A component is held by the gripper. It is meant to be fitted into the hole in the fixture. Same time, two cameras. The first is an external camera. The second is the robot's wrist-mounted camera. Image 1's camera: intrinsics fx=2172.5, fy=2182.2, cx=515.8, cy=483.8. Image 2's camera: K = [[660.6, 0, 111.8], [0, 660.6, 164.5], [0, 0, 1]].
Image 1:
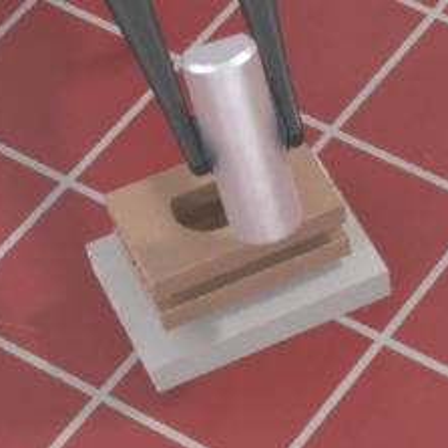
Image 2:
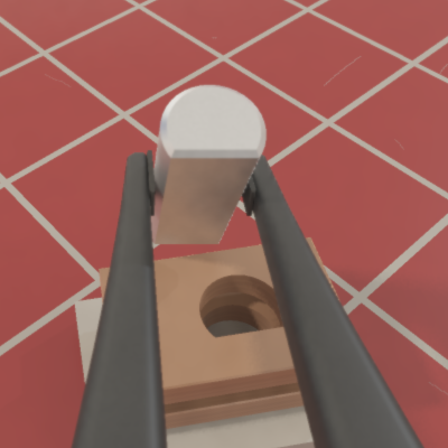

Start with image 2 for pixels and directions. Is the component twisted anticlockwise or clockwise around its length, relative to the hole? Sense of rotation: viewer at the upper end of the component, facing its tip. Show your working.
Across its tip, its midline runs from (151,224) to (218,224)
Matched to the hole, that would run from (152,229) to (217,219)
So it's rolled about 9° clockwise
So: clockwise

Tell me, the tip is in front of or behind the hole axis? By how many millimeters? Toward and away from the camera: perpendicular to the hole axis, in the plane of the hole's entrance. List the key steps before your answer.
Image 2: tip at (185,224), hole at (242,310)
Image 1: tip at (268,226), hole at (207,202)
Let g be the gap along the axis, d the offset away from image 2's camera, and s the offset to the right in image 2
s ≈ -16.2 mm
In image 2 it looks 17.9 mm out along the axis: 0.54 g + 0.84 d + 0.08 s = 17.9
In image 1 it looks -9.4 mm out along the axis: 0.66 g - 0.75 d + 0.08 s = -9.4
Solving: g = 7.9 mm, d = 17.8 mm
So: behind, 17.8 mm

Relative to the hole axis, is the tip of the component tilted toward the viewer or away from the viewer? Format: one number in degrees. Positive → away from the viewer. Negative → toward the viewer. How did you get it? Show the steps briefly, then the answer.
If it were straight, the component would be seen about 39° from end-on
It's seen about 20° from end-on
Its upper end leans 39 - 20 = 19° toward the viewer, so its tip points away from the viewer
So: +19

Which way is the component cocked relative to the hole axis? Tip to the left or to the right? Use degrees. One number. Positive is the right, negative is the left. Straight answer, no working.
-6
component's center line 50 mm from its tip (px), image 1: (219,58)
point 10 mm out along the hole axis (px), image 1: (202,177)
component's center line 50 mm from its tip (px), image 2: (211,134)
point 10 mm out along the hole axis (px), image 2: (246,286)
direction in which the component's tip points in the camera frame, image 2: [0.00, 0.42, 0.91]
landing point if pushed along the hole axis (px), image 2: (183,243)
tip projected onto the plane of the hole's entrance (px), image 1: (271,245)

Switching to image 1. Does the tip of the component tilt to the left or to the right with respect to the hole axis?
right
